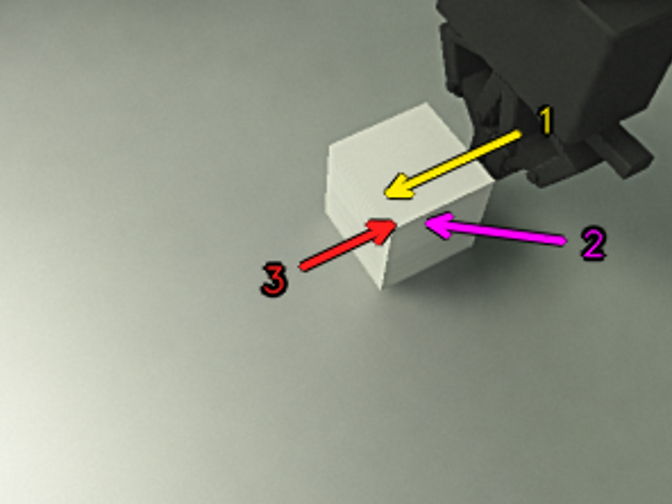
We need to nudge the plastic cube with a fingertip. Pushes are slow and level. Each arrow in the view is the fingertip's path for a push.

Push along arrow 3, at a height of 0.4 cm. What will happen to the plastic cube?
It slides along with almost no turn.
